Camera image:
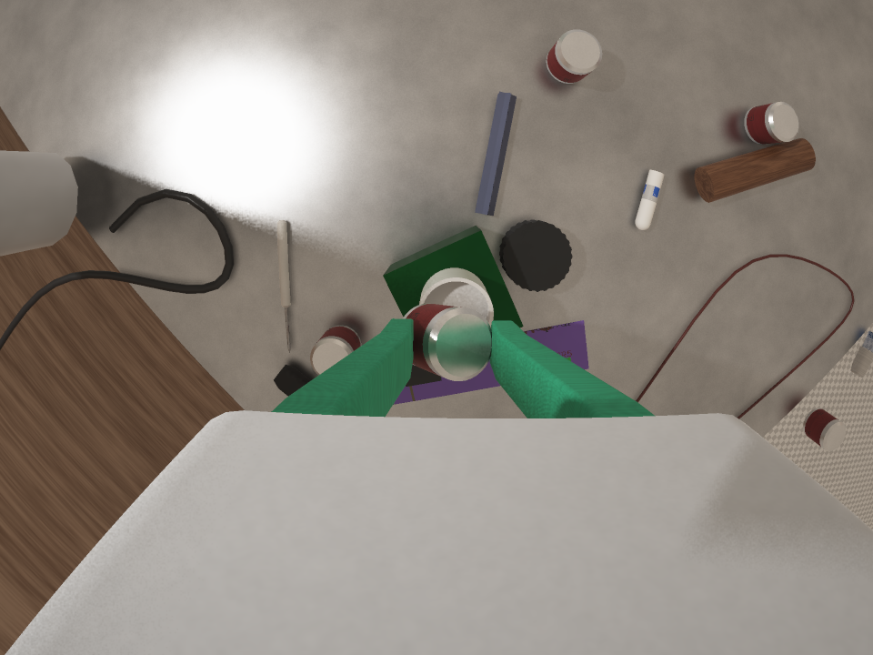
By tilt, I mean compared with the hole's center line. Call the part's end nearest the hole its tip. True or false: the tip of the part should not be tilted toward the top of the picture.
False
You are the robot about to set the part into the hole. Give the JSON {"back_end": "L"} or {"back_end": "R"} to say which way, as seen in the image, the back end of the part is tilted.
{"back_end": "R"}
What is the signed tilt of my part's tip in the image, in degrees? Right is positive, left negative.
-26.1°
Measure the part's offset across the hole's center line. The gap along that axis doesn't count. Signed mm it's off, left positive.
13.5 mm
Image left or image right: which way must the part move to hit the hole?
Image right
